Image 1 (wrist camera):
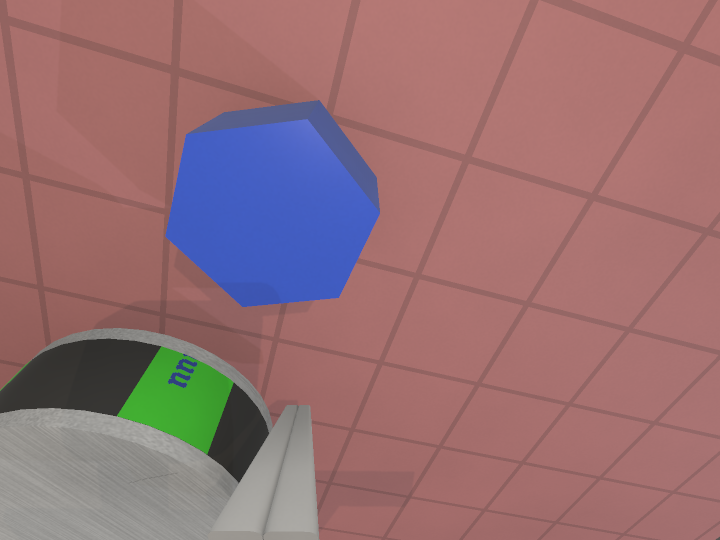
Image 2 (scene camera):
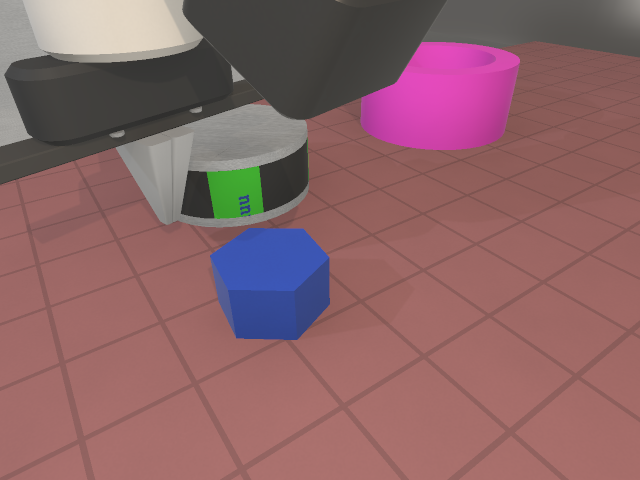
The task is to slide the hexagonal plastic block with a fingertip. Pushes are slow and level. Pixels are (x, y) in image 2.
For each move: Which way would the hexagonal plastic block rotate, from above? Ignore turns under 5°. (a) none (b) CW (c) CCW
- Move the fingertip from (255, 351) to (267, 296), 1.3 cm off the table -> a
